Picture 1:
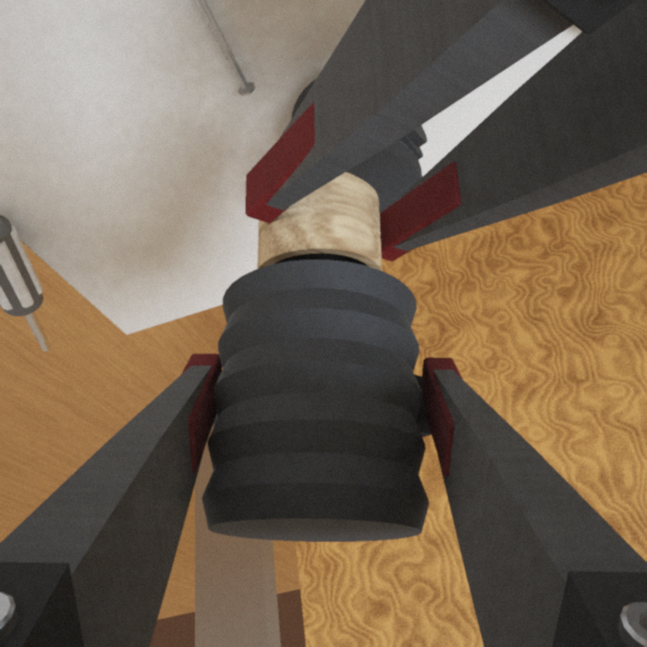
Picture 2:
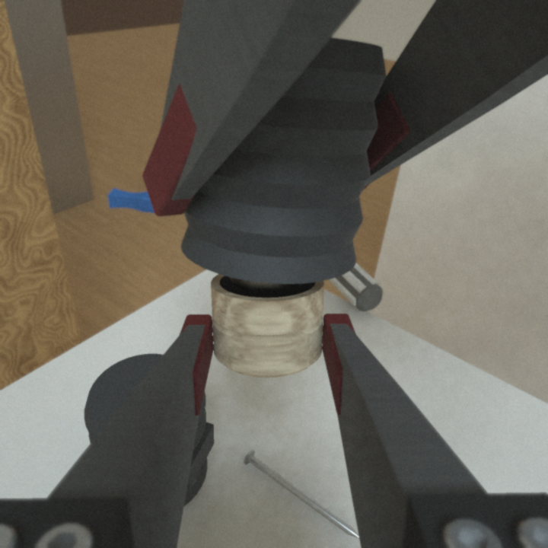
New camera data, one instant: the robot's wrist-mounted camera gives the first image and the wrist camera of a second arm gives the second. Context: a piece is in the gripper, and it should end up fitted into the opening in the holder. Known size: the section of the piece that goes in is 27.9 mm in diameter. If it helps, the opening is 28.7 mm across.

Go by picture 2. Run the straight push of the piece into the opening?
Not yet. Swing the piece's tail end 5° left and 5° away from the camera, pivoting on its tip. Then push it straight in.
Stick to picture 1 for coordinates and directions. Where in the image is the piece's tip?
(320, 281)
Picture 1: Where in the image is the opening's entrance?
(319, 276)
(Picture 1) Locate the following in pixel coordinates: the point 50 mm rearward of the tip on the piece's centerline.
(316, 469)
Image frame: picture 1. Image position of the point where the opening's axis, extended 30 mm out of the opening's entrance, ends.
(320, 385)
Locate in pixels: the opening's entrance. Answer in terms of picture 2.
(267, 280)
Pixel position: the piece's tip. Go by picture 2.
(266, 276)
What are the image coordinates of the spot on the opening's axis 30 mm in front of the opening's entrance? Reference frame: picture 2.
(267, 179)
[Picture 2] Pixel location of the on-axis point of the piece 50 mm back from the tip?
(282, 98)
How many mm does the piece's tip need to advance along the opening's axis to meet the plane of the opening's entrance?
1.4 mm
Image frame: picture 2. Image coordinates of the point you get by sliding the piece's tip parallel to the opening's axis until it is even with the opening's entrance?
(266, 280)
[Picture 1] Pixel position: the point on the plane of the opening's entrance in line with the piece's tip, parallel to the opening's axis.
(319, 276)
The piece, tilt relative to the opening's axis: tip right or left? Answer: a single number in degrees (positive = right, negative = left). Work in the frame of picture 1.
1
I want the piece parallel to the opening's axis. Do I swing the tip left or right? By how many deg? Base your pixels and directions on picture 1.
Left, 1°
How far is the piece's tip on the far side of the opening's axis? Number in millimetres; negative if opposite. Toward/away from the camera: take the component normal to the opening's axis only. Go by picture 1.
0.2
